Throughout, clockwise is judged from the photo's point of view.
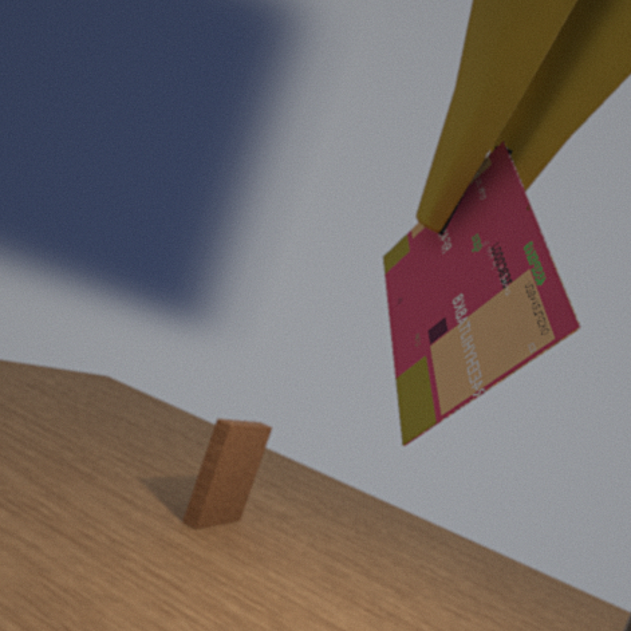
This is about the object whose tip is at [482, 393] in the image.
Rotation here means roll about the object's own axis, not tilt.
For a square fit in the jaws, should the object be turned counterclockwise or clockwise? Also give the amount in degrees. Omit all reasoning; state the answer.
13° counterclockwise
